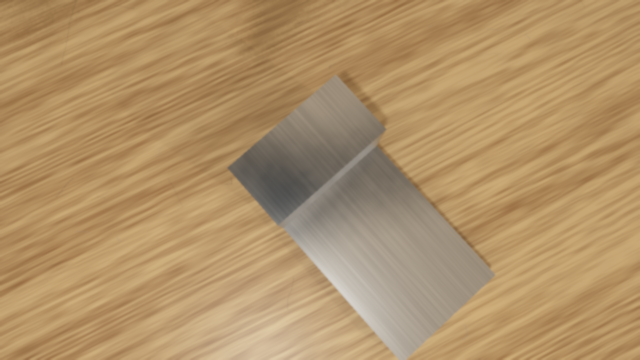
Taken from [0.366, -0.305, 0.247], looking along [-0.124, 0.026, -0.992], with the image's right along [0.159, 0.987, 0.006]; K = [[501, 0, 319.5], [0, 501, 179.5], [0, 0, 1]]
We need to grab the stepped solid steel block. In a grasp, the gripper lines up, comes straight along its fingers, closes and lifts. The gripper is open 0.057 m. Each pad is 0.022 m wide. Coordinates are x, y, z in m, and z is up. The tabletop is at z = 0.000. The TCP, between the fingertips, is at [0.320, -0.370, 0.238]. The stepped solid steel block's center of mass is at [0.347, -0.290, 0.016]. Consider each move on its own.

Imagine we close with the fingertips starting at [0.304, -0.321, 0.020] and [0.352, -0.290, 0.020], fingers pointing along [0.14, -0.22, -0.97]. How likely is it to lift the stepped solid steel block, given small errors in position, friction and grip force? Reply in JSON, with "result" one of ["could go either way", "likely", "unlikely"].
{"result": "likely"}

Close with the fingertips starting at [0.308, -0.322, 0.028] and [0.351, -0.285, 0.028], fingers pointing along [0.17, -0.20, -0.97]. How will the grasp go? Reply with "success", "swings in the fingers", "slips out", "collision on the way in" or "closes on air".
success
